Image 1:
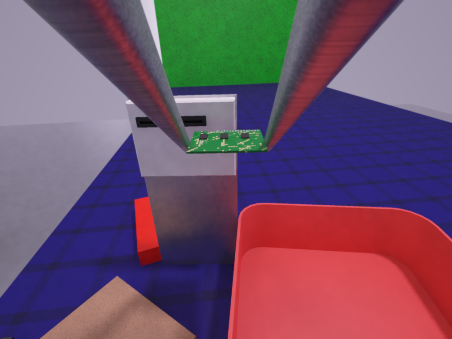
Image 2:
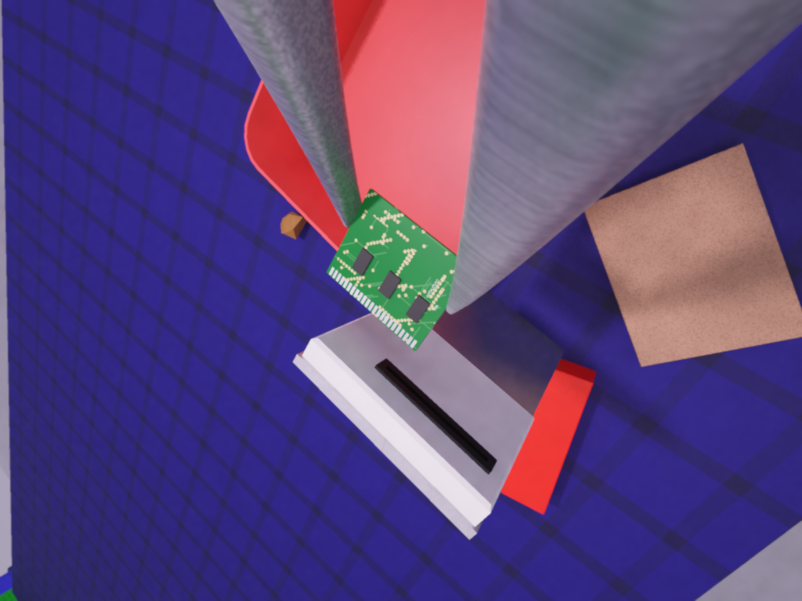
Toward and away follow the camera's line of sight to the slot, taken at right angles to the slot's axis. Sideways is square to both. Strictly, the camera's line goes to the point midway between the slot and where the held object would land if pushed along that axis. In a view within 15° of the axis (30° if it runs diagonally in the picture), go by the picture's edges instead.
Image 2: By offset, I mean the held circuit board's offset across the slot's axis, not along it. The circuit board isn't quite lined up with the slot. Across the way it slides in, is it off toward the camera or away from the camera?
away

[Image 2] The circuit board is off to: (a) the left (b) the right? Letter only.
a

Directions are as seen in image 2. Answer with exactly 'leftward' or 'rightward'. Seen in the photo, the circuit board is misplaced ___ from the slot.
leftward
